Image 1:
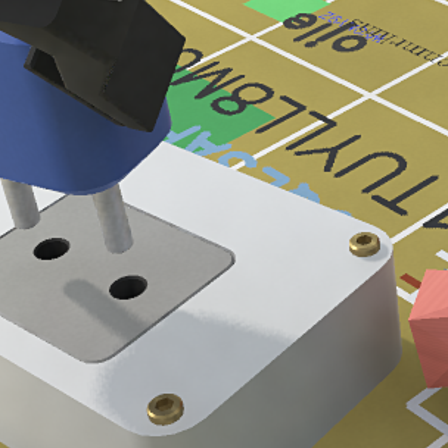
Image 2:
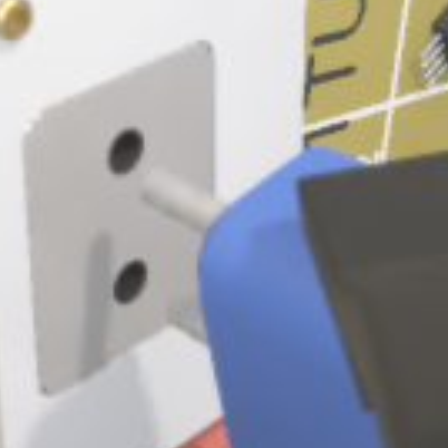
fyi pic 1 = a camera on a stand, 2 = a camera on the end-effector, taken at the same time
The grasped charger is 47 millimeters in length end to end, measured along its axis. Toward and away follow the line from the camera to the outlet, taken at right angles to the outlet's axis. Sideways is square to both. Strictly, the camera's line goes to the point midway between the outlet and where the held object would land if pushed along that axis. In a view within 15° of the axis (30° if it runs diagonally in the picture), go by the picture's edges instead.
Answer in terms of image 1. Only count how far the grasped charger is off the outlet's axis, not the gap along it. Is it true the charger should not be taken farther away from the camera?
No
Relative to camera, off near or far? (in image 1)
Near
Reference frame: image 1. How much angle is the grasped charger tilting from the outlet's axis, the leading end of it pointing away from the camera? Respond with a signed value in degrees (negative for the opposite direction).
0
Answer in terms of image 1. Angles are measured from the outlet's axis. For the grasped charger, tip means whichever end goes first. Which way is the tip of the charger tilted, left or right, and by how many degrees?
Right, 2 degrees
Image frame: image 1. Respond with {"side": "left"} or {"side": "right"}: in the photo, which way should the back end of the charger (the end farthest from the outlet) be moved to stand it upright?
{"side": "right"}
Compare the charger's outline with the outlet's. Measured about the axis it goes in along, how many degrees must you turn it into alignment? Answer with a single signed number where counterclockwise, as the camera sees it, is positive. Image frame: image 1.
-11 degrees
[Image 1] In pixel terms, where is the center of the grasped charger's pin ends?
[73, 234]
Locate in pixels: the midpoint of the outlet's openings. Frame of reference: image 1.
[89, 267]
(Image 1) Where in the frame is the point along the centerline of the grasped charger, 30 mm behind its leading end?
[28, 76]
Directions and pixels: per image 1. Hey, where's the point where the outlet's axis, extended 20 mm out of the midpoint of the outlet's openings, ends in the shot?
[66, 166]
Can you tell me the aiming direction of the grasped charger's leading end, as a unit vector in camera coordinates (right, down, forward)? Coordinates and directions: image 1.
[0.12, 0.86, 0.49]
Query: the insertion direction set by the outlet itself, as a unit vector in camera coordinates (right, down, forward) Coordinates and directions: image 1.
[0.08, 0.87, 0.48]
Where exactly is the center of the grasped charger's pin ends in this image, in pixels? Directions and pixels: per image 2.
[164, 248]
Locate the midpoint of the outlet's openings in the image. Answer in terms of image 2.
[128, 218]
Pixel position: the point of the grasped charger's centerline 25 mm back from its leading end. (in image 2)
[331, 343]
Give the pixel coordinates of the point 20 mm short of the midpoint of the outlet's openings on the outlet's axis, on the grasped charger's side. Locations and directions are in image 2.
[252, 285]
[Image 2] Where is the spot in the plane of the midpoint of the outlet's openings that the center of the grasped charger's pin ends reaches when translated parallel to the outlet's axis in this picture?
[119, 223]
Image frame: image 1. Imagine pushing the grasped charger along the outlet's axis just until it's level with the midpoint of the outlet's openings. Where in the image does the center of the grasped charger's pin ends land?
[82, 272]
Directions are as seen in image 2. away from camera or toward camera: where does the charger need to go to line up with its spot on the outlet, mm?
away from camera, 1 mm
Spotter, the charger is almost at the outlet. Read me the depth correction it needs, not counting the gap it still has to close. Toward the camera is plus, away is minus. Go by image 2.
-1 mm
